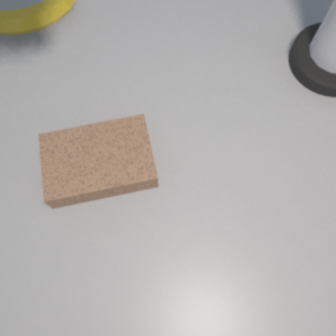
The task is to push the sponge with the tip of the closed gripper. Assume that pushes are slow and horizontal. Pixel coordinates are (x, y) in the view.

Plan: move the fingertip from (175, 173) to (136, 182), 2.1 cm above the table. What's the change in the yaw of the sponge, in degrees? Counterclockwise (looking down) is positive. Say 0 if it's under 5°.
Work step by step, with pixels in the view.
In the view, it goes mostly left.
The center of mass is at (98, 160).
The push's line passes below the center of mass.
Pushing left, below the center of mass, turns it clockwise.
Answer: -17
